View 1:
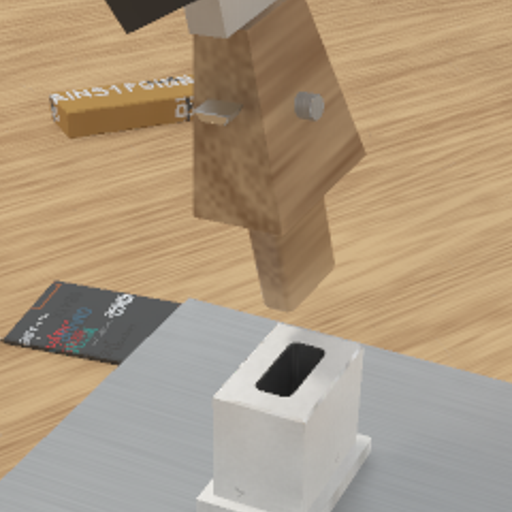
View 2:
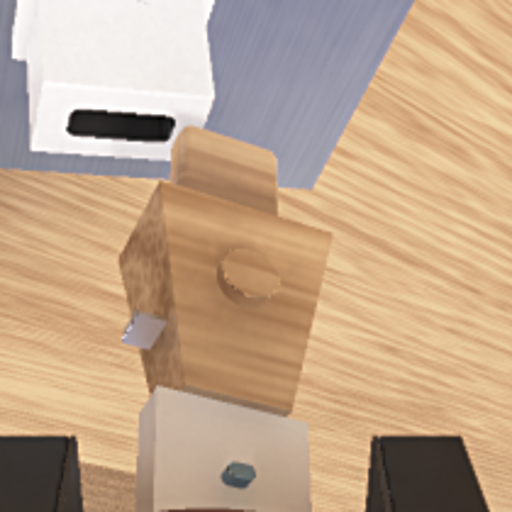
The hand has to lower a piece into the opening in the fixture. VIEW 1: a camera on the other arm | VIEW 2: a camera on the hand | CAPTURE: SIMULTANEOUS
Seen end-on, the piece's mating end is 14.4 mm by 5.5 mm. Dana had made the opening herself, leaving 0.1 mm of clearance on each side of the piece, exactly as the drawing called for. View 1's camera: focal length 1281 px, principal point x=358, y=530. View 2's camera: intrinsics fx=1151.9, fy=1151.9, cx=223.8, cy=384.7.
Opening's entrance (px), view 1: x=291, y=368
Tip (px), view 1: x=300, y=286
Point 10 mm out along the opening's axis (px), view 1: x=293, y=311
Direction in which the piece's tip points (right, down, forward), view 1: [0.13, 0.71, 0.70]
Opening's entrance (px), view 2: x=121, y=126
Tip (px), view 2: x=224, y=151
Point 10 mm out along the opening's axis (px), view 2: x=126, y=184
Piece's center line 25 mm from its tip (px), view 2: x=224, y=288
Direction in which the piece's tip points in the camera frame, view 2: [0.00, -0.81, 0.58]
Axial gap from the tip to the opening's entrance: 6.5 mm
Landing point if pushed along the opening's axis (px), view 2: x=219, y=113
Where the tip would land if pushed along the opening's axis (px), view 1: x=298, y=322
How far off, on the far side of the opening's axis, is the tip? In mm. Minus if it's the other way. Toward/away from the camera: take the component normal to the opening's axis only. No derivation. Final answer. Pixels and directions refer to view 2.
-0.6
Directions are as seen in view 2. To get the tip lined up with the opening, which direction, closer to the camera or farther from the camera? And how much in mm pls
0.6 mm farther
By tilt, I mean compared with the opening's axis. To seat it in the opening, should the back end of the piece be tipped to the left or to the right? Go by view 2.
right
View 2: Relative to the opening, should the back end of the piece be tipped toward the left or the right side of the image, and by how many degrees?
Toward the right side, 6 degrees
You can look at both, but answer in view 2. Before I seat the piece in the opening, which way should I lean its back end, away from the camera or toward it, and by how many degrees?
Away from the camera, by 11 degrees.
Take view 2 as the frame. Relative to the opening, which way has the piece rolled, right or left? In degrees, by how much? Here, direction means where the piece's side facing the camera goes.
9° right
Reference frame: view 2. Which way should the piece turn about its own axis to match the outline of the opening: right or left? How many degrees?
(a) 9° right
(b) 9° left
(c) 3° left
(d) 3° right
b
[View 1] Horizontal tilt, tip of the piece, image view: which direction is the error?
Right
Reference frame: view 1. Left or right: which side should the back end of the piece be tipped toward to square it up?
Right
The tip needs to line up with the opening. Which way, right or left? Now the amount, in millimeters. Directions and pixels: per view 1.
1.0 mm left
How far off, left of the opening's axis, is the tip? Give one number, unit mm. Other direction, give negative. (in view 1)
-1.0
